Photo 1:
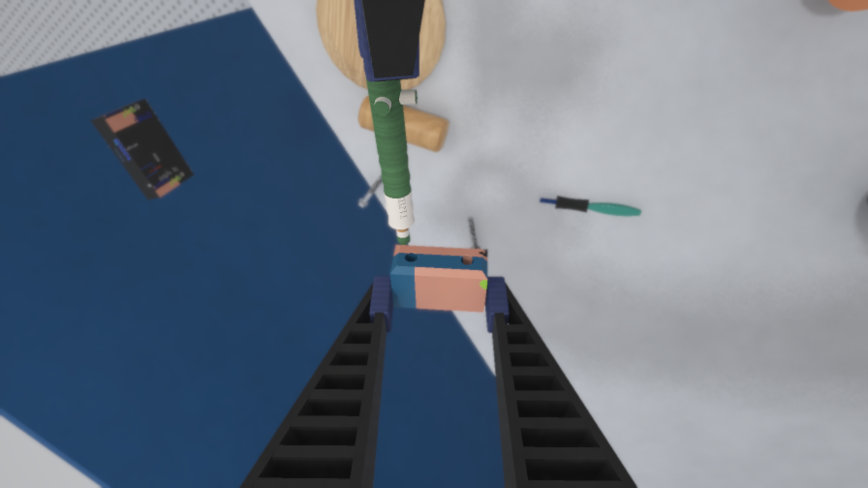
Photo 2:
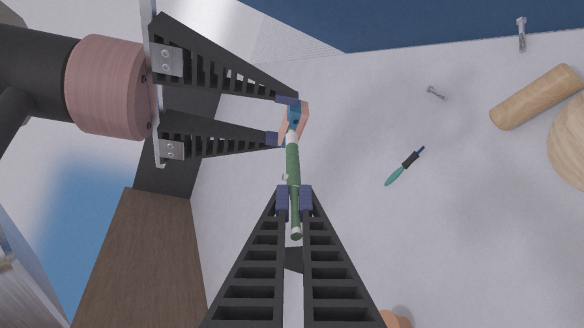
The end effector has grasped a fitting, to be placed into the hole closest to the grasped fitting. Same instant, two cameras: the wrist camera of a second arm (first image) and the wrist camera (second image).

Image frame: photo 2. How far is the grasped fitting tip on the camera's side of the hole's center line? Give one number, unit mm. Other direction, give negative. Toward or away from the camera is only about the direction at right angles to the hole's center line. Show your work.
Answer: Photo 2: tip at (291, 129), hole at (296, 122)
Photo 1: tip at (404, 240), hole at (411, 257)
Let g be the gap along the axis, d the offset away from photo 2's camera, and s the offset to the right in photo 2
s ≈ -3.3 mm
In photo 2 it looks 4.3 mm out along the axis: 0.58 g + 0.82 d + 0.01 s = 4.3
In photo 1 it looks -1.7 mm across the axis (right is positive): 0.99 d - 0.15 s = -1.7
Solving: g = 10.6 mm, d = -2.2 mm
Answer: 2.2

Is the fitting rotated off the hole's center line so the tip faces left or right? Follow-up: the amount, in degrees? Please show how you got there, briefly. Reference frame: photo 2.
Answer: Tip at (291, 129)
50 mm back along its center line: (294, 188)
If it were straight, that would be at (291, 190)
The difference has a component of 2.7 px right
At about 2.05 px/mm, that's 2.7 / 2.05 = 1.3 mm
Its back end leans asin(1.3 / 50) = 1° that way, so its tip points left
Answer: Left, 1°

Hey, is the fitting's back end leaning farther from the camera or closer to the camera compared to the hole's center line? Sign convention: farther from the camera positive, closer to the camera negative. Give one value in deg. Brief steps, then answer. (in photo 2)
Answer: Tip at (291, 129)
50 mm back along its center line: (294, 188)
If it were straight, that would be at (291, 190)
The difference has a component of 2.4 px closer to the camera
At about 1.38 px/mm, that's 2.4 / 1.38 = 1.7 mm
Its back end leans asin(1.7 / 50) = 2° that way, so its tip points farther from the camera
Answer: -2

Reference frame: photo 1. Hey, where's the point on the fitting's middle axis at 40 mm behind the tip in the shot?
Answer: (387, 111)

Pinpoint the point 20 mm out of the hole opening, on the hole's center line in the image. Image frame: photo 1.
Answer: (408, 207)

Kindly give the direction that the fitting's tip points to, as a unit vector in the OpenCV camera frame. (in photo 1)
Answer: [0.05, 0.72, 0.69]

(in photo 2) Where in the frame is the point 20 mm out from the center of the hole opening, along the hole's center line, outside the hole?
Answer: (296, 141)

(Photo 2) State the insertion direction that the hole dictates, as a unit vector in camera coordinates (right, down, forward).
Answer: [0.00, -0.68, 0.73]

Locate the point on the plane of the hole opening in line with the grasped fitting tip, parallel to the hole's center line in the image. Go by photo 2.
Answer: (291, 119)

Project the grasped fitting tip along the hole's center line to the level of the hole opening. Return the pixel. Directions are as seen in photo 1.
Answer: (406, 265)
